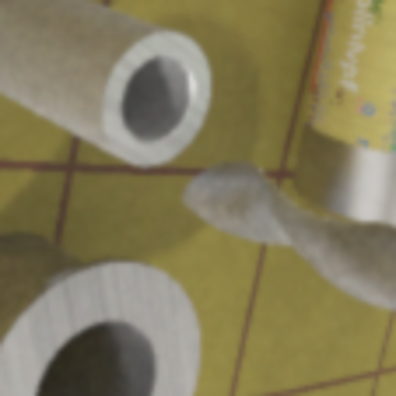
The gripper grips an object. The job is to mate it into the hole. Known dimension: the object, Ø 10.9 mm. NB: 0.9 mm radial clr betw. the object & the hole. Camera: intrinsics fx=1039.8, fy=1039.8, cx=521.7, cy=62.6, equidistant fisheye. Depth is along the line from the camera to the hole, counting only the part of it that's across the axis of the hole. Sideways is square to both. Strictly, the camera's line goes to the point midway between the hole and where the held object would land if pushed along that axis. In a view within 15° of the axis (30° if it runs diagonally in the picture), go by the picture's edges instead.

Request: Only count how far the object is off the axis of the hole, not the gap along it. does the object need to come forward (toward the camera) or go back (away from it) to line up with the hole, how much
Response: forward, 15.3 mm
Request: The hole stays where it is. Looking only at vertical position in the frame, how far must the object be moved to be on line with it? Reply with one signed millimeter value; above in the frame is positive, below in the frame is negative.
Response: +7.9 mm
